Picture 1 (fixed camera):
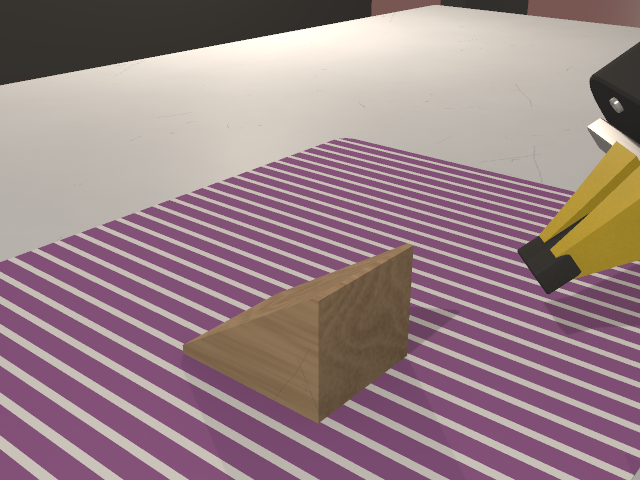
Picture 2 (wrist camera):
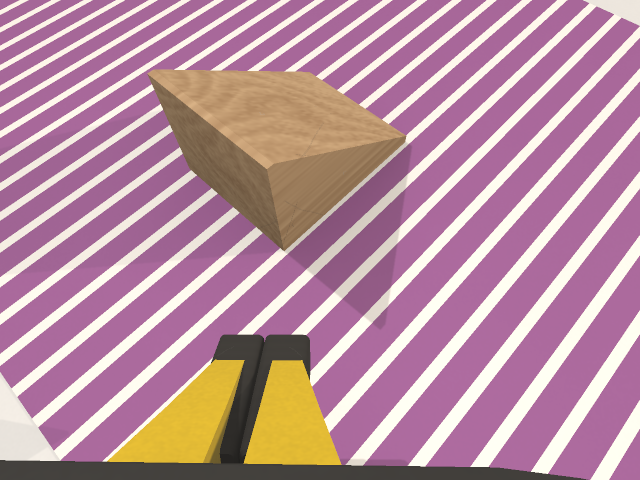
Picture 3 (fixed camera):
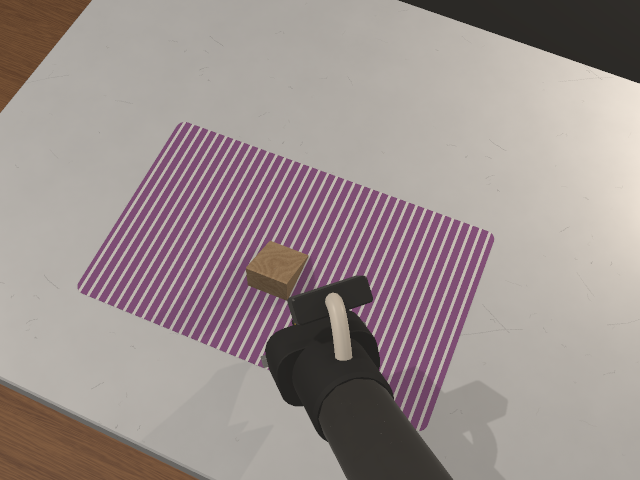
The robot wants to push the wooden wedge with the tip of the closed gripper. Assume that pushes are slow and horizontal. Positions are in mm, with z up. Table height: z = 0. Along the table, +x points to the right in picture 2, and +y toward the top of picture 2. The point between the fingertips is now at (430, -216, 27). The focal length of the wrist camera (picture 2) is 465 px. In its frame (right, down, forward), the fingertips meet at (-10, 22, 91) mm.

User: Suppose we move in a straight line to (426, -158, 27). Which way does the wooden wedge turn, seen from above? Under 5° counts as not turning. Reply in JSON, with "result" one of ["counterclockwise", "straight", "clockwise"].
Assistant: {"result": "straight"}

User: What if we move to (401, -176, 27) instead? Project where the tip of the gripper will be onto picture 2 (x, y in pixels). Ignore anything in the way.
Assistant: (152, 187)

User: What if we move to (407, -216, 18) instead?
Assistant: (161, 365)

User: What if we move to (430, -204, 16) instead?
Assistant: (275, 313)

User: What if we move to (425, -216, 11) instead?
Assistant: (251, 372)

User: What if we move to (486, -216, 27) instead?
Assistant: (553, 350)

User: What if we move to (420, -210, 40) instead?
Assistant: (201, 303)

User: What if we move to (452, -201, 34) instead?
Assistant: (373, 266)
